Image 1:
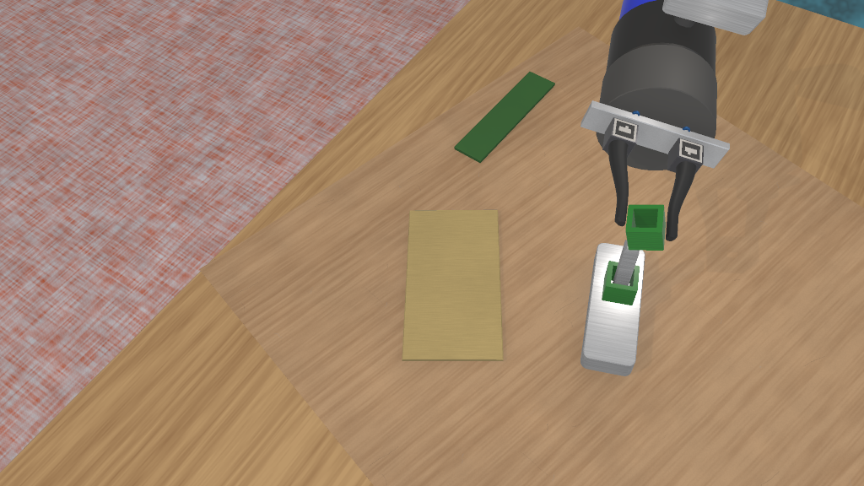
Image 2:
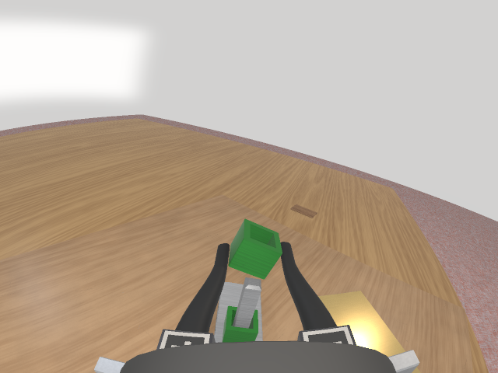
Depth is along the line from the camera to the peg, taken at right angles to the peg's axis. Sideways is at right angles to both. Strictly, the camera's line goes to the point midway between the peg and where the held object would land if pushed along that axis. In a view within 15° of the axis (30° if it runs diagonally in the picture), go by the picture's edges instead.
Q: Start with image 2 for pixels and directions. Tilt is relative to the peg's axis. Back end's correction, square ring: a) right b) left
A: b
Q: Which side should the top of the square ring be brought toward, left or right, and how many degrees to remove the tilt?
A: Left, 14.5°
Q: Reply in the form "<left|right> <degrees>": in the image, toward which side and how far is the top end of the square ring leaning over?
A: right 14.5
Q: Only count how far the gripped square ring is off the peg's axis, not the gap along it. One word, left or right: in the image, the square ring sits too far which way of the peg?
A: left
